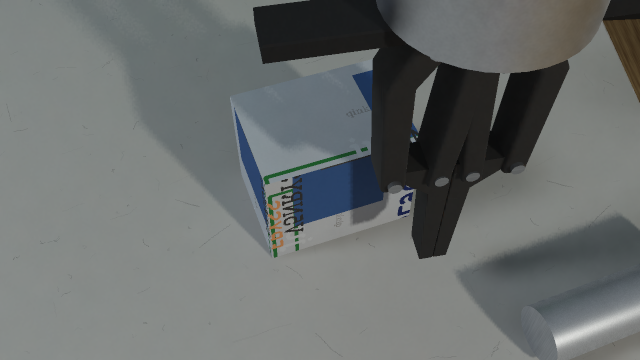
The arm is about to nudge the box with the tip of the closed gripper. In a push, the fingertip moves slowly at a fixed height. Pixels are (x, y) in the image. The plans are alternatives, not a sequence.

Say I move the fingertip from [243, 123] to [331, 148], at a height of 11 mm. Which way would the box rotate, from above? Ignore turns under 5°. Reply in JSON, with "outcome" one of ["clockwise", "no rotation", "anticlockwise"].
{"outcome": "clockwise"}

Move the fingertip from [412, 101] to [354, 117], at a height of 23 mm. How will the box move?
It slides, and turns counterclockwise by about 10° (seen from above).

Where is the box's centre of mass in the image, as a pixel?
[323, 158]

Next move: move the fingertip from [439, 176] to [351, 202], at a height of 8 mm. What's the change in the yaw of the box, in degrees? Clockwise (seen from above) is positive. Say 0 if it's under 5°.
25

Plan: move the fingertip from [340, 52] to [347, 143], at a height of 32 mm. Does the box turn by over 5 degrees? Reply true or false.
true

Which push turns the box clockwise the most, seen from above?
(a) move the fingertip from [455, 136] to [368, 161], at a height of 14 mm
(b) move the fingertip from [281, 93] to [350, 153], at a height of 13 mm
(b)

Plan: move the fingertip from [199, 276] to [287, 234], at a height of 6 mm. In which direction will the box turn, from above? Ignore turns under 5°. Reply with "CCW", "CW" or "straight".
CCW

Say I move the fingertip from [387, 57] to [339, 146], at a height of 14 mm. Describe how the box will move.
It slides, and turns clockwise by about 10° (seen from above).
